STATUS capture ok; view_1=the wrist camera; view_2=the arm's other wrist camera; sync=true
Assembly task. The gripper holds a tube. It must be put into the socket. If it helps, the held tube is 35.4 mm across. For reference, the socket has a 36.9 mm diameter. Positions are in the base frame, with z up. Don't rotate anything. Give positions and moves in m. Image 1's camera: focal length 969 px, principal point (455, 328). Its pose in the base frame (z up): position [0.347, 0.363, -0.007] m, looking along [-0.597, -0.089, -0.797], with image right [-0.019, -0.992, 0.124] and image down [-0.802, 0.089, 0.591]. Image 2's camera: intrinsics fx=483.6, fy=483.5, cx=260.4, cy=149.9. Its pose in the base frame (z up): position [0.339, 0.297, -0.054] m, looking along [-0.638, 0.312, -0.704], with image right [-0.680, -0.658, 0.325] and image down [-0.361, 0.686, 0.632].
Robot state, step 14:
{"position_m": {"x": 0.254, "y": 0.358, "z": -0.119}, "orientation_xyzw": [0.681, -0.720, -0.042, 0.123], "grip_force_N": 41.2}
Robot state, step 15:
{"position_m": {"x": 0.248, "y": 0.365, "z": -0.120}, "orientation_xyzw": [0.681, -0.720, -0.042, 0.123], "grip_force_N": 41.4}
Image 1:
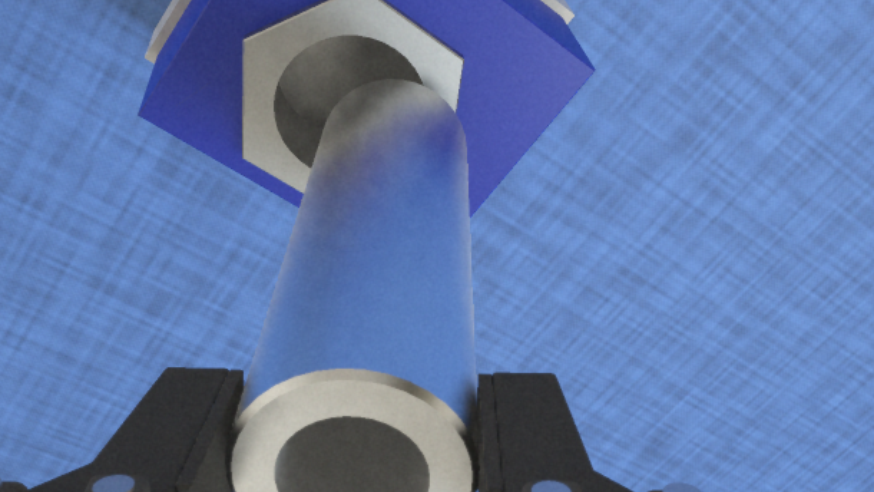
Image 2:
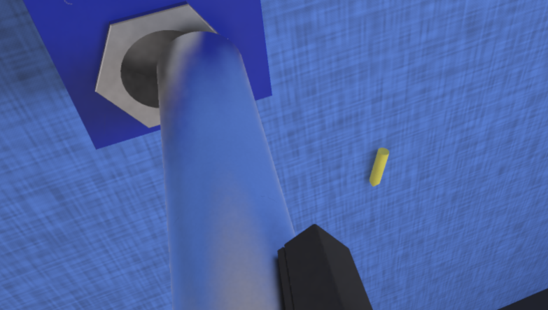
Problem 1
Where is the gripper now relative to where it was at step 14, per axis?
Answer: {"x": -0.006, "y": 0.007, "z": -0.001}
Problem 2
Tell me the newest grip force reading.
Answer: 41.4 N
